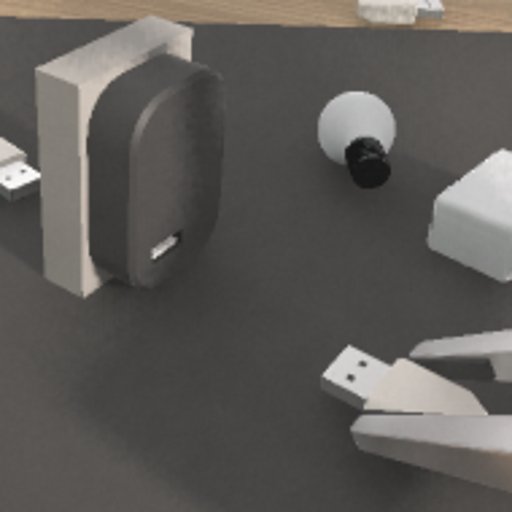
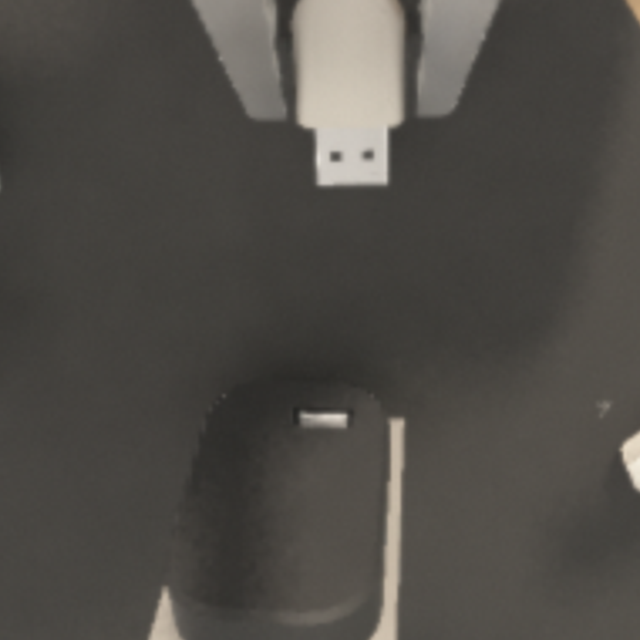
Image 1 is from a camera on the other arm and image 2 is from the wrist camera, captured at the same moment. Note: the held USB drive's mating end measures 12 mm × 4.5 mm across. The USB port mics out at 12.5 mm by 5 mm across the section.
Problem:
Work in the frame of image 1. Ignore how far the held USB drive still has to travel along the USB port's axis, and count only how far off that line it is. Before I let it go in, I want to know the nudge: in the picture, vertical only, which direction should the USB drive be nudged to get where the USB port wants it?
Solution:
Up
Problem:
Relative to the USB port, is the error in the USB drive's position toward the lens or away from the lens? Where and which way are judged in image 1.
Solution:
Toward the lens
